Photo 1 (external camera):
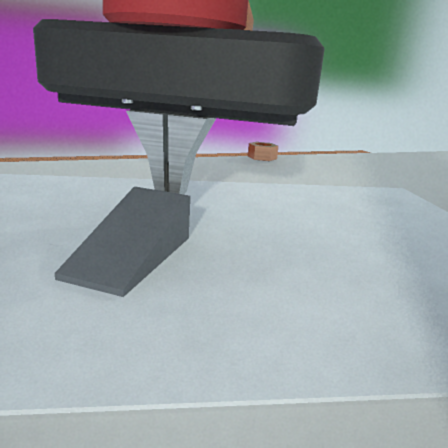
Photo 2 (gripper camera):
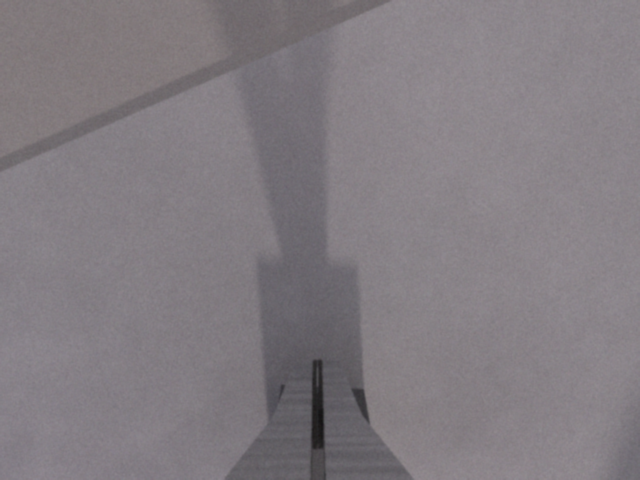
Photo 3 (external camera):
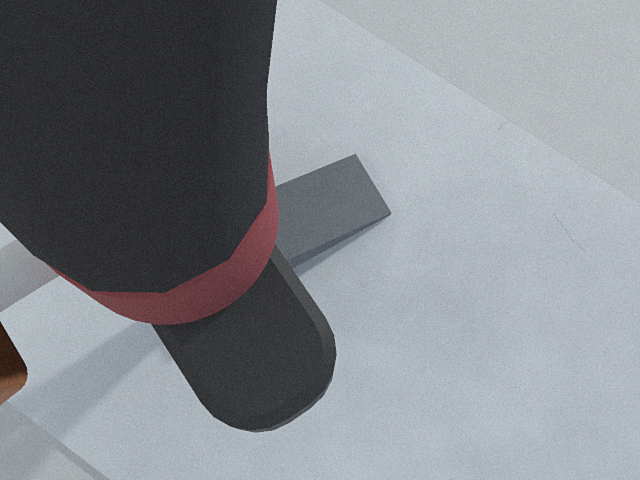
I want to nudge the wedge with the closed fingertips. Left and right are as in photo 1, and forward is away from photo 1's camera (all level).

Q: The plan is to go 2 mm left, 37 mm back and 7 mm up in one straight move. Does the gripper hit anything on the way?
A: Yes.
